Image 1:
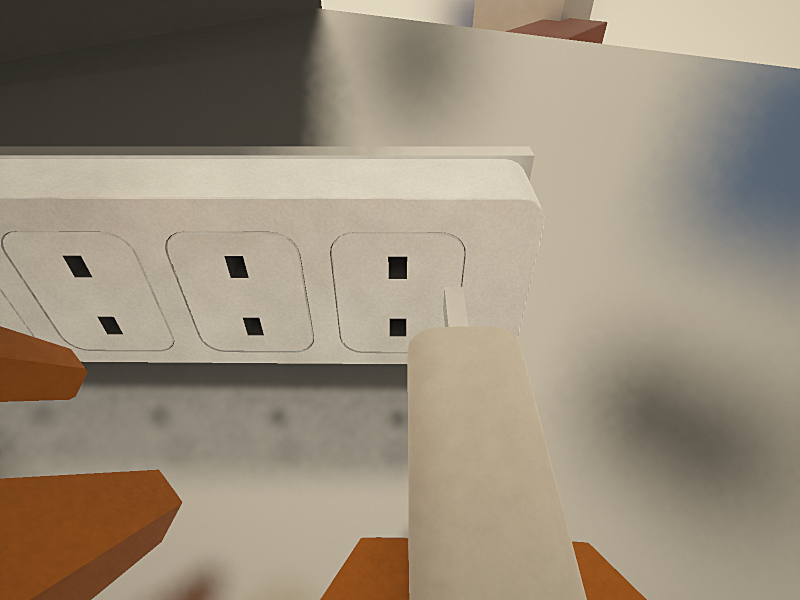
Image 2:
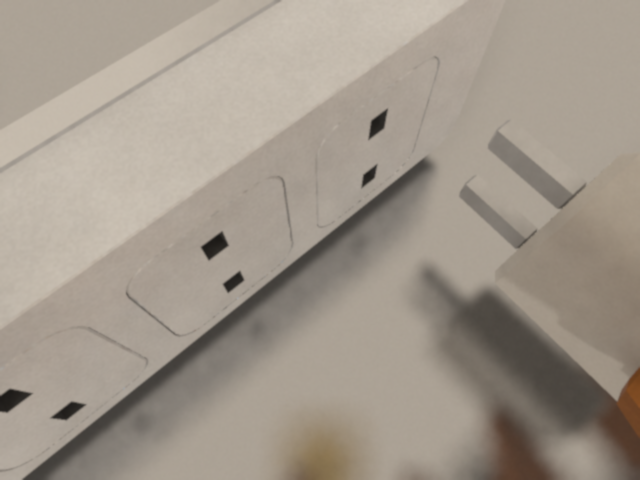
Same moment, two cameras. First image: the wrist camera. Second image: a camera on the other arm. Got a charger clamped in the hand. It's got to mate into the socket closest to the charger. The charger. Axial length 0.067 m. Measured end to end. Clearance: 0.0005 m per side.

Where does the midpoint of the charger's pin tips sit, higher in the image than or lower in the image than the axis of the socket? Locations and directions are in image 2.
Higher
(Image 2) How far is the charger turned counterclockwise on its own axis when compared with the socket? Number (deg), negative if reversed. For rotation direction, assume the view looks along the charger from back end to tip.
0.9
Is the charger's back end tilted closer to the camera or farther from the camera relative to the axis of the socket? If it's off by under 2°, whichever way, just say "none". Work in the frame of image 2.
none
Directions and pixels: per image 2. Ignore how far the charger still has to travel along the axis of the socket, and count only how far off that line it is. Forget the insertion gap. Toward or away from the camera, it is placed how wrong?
Too far away from the camera
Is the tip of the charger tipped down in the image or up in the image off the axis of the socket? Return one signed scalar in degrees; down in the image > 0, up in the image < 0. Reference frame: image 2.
-0.8
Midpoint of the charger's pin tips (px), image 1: (449, 330)
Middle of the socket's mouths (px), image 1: (397, 299)
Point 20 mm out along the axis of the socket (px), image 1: (396, 350)
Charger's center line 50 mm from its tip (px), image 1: (473, 556)
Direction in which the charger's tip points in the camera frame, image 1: [0.02, -0.66, 0.75]
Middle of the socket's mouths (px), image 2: (373, 152)
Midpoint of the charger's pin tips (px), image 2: (480, 161)
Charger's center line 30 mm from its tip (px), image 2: (591, 258)
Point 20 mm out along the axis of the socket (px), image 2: (434, 209)
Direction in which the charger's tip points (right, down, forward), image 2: [-0.66, -0.70, 0.28]
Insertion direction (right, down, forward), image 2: [-0.66, -0.69, 0.31]
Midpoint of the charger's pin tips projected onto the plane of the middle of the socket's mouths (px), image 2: (415, 105)
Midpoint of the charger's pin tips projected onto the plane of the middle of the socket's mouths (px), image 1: (444, 280)
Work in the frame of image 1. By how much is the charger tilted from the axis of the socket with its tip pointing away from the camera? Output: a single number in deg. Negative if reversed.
-1.7
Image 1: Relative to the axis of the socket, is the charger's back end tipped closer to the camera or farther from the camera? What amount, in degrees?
Farther, 1.7°
